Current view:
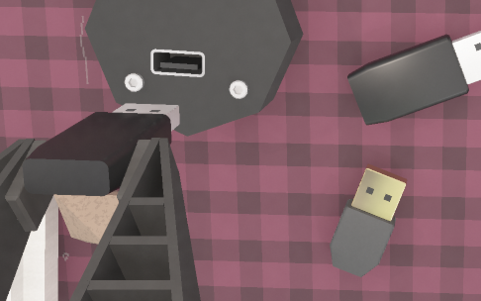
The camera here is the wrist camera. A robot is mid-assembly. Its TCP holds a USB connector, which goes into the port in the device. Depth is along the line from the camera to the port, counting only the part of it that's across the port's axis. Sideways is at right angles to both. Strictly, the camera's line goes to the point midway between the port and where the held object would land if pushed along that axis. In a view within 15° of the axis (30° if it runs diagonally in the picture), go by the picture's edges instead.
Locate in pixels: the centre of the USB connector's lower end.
(152, 113)
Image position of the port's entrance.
(177, 63)
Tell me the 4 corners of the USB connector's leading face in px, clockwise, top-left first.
(125, 103), (179, 104), (180, 124), (126, 122)
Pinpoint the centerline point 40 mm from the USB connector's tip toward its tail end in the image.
(69, 174)
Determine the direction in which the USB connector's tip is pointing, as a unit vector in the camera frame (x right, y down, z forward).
[0.02, -0.23, 0.97]
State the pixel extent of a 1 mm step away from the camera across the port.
3.7
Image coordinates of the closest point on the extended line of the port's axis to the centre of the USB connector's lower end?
(133, 83)
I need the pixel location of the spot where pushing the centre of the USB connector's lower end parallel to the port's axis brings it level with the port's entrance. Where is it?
(194, 89)
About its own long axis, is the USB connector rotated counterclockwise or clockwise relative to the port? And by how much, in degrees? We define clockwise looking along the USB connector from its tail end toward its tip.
Counterclockwise, 2 deg
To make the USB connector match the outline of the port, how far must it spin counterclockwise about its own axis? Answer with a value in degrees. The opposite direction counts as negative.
-2
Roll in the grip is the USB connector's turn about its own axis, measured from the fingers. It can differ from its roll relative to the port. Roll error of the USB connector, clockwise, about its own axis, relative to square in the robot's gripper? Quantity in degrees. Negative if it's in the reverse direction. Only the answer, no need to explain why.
2
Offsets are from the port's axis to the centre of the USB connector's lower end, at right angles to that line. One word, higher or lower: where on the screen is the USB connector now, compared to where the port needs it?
lower
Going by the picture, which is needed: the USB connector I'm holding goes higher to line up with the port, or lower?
higher
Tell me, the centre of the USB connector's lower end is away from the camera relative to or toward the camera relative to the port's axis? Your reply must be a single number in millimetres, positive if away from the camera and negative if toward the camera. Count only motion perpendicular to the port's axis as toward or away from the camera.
-0.5
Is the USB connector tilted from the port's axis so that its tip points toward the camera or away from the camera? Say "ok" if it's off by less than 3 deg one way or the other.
ok
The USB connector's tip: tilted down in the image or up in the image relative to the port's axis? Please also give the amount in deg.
Up, 3 deg
